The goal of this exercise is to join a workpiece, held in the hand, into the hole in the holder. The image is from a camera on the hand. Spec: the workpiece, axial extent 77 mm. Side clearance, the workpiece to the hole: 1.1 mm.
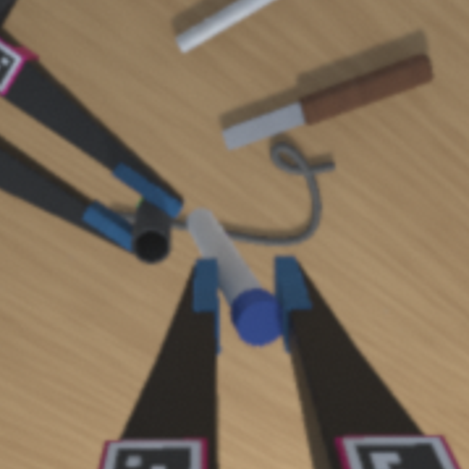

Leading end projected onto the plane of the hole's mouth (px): (199, 219)
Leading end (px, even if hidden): (200, 220)
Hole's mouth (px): (151, 246)
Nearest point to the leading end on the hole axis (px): (151, 248)
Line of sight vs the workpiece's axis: 23°
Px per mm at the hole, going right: 2.7

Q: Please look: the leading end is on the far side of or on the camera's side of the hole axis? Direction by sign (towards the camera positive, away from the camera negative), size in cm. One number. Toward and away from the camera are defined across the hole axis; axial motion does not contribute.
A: 1.04

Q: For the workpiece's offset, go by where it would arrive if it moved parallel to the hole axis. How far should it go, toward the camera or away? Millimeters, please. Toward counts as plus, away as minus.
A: -10.4 mm

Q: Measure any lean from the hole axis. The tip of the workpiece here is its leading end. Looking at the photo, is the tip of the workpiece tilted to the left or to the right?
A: To the left.
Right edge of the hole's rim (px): (168, 245)
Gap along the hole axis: 0.17 cm
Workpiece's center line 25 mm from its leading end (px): (215, 246)
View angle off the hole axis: 23°
